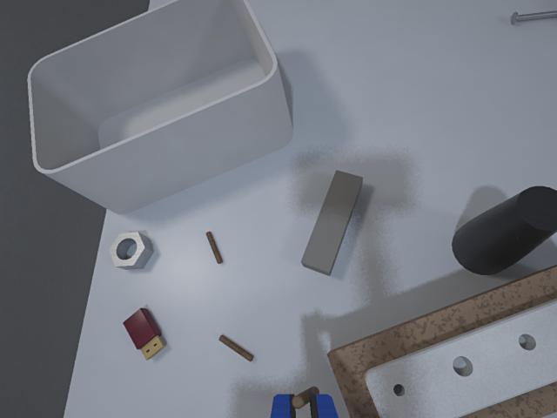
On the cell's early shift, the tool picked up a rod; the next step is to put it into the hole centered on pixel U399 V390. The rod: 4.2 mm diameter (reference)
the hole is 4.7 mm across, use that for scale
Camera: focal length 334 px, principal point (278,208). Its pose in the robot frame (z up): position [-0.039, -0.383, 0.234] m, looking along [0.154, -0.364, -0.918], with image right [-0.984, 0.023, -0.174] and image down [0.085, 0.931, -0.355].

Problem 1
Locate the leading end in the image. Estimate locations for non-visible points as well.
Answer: (314,391)
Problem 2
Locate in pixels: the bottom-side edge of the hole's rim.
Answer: (399,396)
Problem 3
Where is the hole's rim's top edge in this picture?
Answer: (398,384)
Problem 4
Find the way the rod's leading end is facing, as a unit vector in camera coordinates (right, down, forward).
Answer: [0.32, 0.35, 0.88]
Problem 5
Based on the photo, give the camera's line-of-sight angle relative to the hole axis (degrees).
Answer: 10°
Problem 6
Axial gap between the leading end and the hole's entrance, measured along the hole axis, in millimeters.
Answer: Hard to tell when looking along the axis: probably 5 to 23 mm. A side view would settle it.
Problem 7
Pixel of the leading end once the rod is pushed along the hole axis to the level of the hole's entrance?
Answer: (316,387)
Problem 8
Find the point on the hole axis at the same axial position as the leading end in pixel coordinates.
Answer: (403,394)
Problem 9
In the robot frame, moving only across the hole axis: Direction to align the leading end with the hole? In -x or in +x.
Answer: -x
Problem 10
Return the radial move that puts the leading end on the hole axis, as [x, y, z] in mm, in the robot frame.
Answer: [-35.3, 1.0, 0.0]
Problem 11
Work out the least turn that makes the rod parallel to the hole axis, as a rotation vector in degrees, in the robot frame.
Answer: [0, -9, 0]
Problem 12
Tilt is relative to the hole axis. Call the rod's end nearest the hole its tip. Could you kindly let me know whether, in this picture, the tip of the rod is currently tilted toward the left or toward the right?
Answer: The tip is tilted toward the right.
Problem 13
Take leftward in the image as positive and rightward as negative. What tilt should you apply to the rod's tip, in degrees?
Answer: 9°
